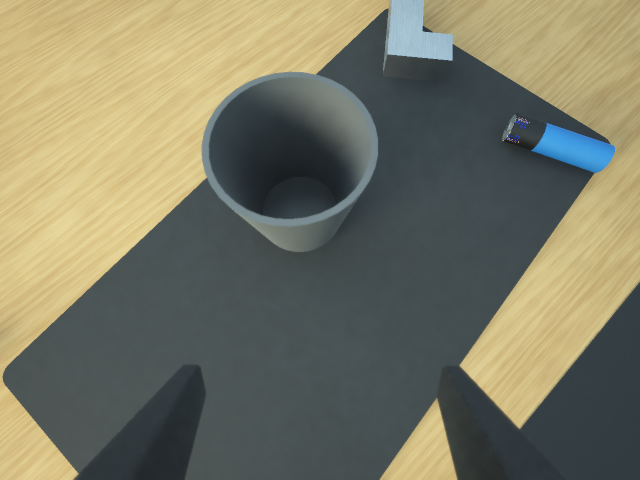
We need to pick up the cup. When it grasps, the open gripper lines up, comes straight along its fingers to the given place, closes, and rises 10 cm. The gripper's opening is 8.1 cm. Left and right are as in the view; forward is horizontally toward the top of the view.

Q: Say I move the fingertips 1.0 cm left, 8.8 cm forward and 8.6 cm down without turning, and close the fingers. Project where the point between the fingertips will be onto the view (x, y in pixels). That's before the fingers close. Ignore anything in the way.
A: (305, 224)

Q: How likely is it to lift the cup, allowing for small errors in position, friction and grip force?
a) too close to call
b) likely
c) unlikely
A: b
